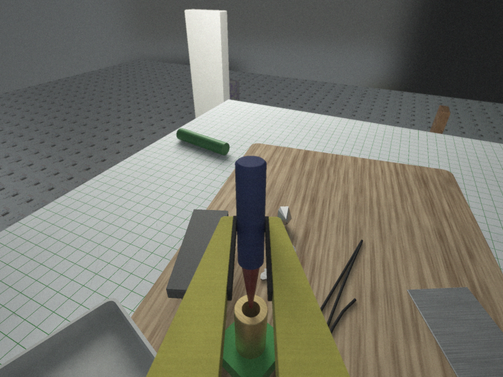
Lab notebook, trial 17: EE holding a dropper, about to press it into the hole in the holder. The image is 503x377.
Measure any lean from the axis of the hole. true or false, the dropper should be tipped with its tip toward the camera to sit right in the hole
false
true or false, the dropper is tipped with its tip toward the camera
true
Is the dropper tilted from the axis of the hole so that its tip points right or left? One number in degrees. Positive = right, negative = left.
1
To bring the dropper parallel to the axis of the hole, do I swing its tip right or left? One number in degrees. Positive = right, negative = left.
-1
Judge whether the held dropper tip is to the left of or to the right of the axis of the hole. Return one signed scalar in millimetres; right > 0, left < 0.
-0.1
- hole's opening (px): (251, 308)
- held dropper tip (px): (250, 306)
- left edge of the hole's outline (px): (241, 308)
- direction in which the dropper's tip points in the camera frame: [0.00, 0.87, 0.50]
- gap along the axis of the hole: 0.2 mm
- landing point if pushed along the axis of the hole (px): (250, 307)
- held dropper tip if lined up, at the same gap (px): (251, 308)
